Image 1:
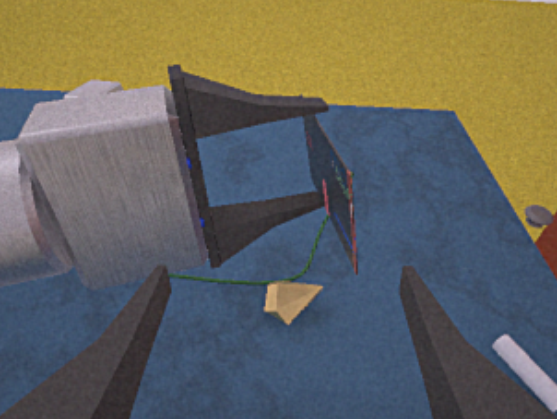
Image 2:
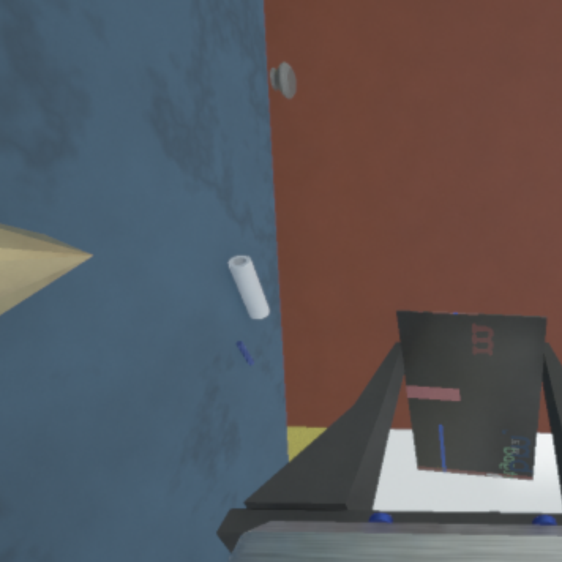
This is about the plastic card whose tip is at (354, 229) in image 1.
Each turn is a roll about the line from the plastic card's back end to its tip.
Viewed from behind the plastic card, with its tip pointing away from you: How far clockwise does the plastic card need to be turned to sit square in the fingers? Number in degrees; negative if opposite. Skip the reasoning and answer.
-5
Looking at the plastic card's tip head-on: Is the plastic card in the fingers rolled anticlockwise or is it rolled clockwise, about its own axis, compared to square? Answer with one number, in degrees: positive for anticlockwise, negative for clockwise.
+5
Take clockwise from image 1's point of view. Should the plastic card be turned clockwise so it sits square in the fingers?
yes
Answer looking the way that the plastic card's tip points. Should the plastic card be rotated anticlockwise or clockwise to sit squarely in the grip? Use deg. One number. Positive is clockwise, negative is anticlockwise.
-5
